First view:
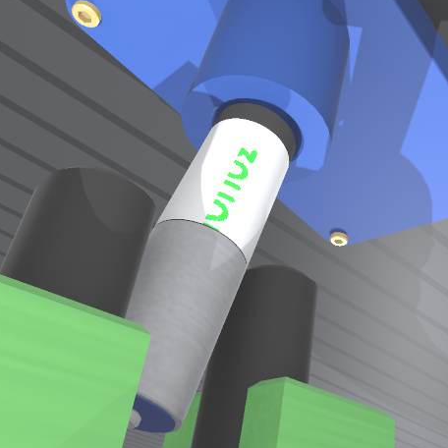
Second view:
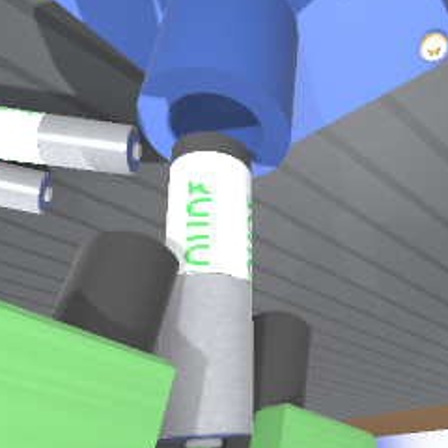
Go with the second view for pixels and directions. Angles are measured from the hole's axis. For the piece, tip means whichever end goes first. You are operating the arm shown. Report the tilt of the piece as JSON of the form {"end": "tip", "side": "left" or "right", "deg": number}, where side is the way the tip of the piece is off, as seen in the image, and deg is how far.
{"end": "tip", "side": "left", "deg": 7}
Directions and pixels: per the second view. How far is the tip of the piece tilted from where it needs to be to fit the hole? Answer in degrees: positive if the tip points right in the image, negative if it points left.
-7°
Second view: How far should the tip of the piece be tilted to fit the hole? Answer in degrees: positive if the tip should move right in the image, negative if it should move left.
+7°
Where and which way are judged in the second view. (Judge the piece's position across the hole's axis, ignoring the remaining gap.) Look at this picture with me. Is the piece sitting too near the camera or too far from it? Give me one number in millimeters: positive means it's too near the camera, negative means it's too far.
-3.2 mm
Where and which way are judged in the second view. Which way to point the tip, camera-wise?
Away from the camera.
